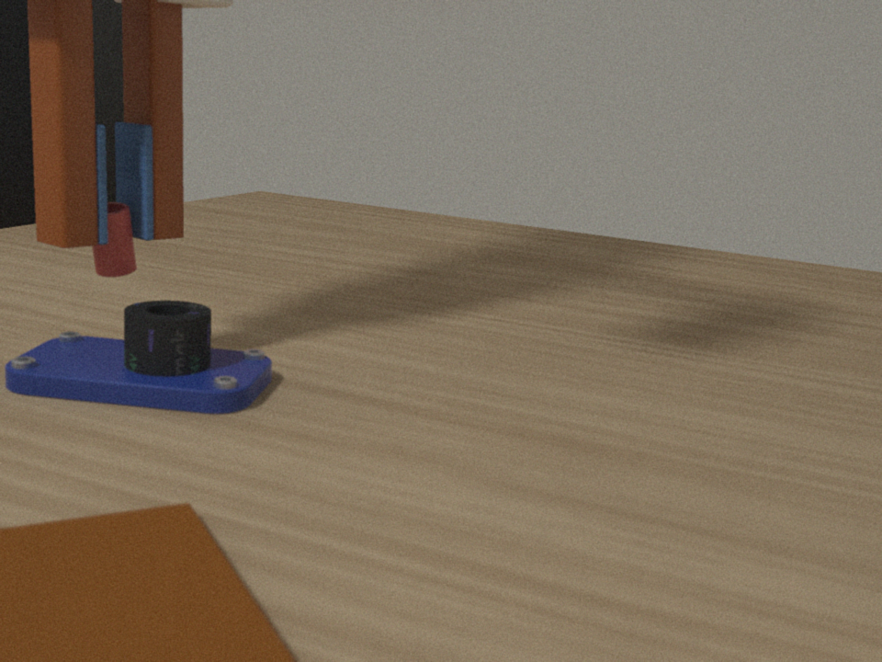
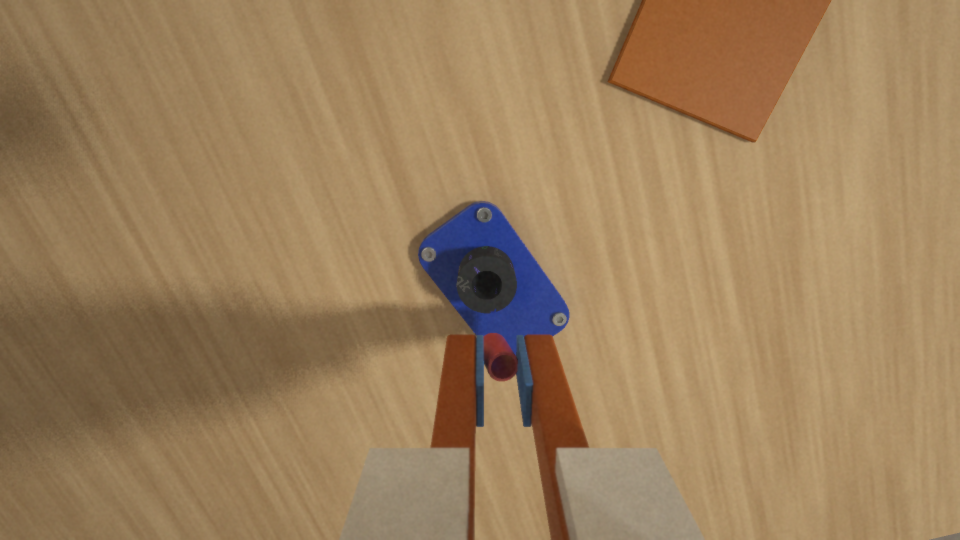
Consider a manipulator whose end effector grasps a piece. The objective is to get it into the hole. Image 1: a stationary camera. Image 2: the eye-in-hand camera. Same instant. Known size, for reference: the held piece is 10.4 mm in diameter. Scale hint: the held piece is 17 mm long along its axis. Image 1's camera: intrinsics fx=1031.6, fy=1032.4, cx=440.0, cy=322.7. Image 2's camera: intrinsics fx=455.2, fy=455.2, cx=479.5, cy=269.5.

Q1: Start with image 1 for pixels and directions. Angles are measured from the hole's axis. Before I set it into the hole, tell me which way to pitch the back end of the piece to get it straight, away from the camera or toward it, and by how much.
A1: Away from the camera by 10°

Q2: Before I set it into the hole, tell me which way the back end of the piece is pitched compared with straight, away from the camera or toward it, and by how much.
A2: Toward the camera by 10°

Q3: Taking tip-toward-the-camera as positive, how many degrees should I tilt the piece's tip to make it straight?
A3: 10 degrees

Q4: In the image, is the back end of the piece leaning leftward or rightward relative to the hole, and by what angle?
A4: Leftward, 7°

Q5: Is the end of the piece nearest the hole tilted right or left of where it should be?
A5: right

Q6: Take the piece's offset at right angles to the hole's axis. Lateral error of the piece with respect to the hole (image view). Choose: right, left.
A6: Left

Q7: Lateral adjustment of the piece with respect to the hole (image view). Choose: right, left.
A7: Right

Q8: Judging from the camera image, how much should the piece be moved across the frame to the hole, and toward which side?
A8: 12.9 mm toward the right

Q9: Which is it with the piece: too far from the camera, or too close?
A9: Too far from the camera, 16.2 mm.

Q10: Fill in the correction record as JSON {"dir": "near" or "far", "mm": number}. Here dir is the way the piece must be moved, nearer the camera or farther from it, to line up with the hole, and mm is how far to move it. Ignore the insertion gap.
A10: {"dir": "near", "mm": 16.2}

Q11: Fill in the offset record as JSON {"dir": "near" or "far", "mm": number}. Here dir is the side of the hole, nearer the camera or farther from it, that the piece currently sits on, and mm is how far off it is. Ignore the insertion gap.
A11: {"dir": "far", "mm": 16.2}
